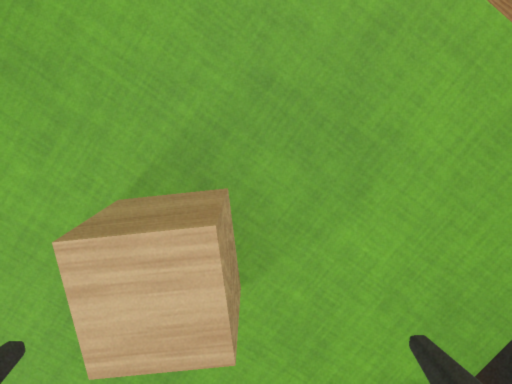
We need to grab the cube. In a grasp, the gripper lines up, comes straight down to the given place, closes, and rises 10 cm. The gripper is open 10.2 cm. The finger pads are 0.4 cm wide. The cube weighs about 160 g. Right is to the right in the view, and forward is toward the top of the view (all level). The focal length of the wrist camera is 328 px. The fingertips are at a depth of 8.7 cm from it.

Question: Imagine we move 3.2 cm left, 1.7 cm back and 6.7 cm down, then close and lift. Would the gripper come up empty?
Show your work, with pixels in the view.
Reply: Open fingertips: (58, 279) and (273, 276)
Their height above the table: 4.2 cm
Way in: clear.
The fingers overlap it by 2.2 cm from their tips.
Width at the pads: 6.4 cm
Once gripped, the pads press on it about 5° from head-on.
Weight: about 160 g
Center of mass: (168, 270), 0.1 cm horizontally from the middle of where it's gripped
The pads can hold that.
Answer: No
